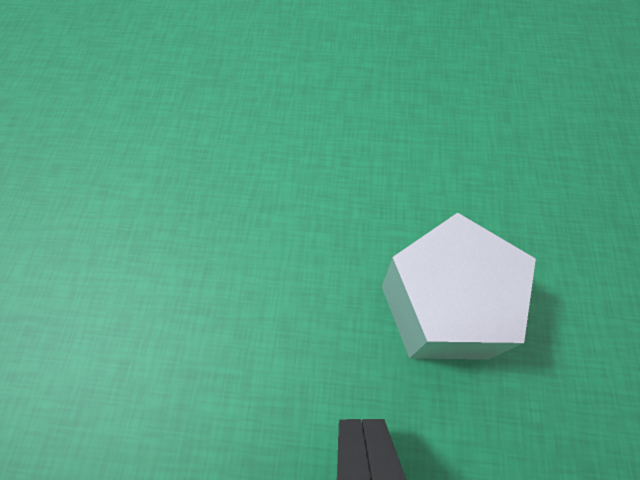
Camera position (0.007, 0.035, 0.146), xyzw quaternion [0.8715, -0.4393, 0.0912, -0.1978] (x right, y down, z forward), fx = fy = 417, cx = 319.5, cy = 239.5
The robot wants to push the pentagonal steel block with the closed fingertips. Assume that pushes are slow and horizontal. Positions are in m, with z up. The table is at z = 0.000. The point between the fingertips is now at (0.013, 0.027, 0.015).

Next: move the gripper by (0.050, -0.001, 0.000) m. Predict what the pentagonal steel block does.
It slides along with almost no turn.

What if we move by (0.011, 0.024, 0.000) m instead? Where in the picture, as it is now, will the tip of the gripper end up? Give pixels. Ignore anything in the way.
(317, 351)

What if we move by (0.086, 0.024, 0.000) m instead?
(438, 185)

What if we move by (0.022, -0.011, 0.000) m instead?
(434, 393)

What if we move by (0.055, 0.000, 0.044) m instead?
(508, 227)
